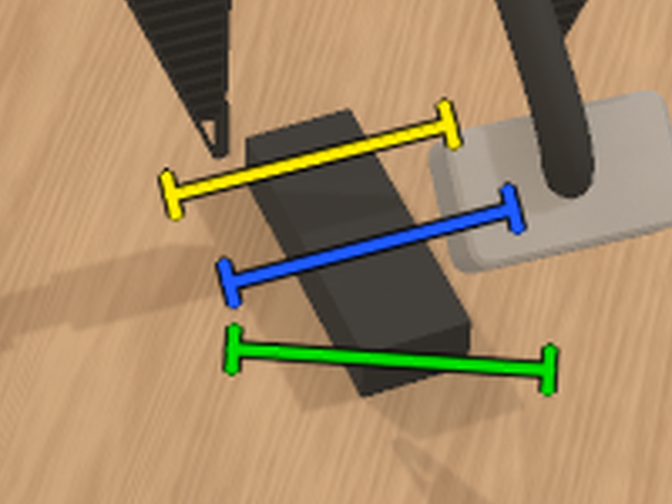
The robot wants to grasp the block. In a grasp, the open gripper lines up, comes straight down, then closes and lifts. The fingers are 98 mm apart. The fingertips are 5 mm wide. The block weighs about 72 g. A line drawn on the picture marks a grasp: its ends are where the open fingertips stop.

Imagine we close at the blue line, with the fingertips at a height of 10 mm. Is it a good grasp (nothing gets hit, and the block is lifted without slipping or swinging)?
Yes.
